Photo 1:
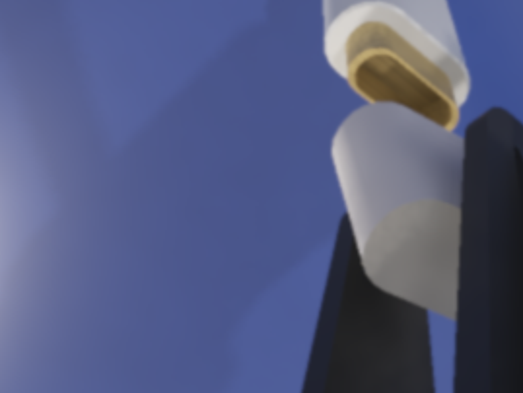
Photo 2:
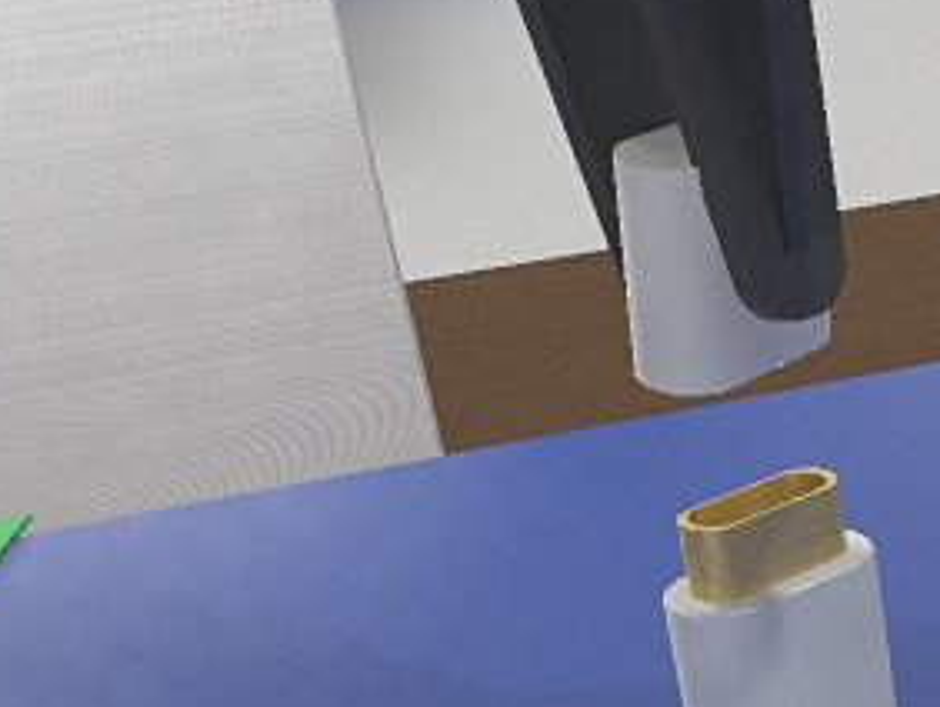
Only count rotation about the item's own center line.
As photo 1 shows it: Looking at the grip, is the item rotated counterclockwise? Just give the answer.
yes
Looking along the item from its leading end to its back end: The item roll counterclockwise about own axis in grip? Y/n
no
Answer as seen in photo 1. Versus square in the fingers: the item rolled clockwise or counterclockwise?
counterclockwise
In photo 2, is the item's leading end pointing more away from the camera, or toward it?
away
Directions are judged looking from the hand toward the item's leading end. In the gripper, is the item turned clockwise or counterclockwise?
counterclockwise
